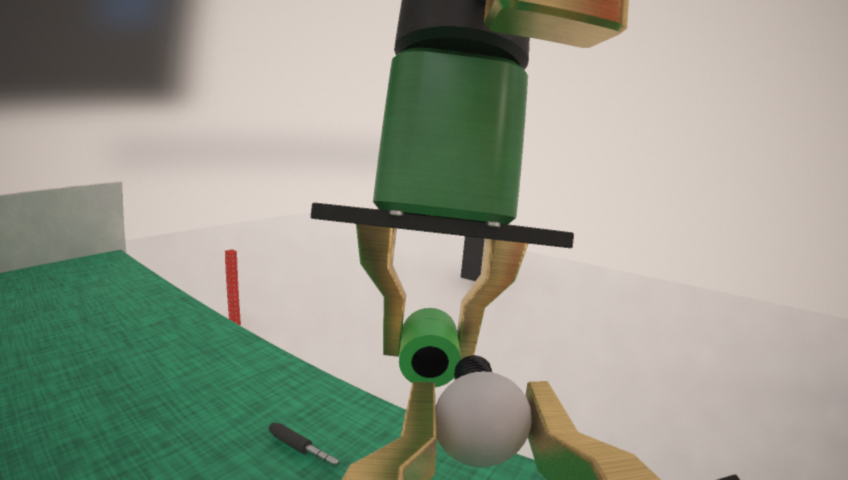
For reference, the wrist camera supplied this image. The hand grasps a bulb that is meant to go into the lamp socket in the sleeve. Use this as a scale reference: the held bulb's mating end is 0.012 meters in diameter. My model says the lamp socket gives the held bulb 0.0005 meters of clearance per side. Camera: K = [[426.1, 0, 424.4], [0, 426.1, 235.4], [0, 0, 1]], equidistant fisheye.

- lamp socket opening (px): (430, 362)
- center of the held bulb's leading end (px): (472, 370)
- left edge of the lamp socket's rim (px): (411, 364)
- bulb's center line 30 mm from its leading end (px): (483, 426)
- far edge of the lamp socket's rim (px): (431, 378)
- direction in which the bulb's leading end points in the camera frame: [0.01, -0.19, 0.98]
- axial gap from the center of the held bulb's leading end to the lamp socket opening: 13 mm
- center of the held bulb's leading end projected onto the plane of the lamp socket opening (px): (468, 351)
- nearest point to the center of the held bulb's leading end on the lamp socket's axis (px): (430, 382)
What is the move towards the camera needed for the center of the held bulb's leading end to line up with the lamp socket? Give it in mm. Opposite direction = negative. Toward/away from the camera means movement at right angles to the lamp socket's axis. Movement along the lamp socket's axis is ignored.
-3
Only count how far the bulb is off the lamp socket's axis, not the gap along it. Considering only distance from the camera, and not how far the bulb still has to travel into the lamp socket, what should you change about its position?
Move it farther from the camera
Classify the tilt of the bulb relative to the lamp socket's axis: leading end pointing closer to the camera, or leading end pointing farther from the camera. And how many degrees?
farther, 3°
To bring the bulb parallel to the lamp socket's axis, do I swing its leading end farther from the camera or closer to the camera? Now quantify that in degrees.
closer, 3°
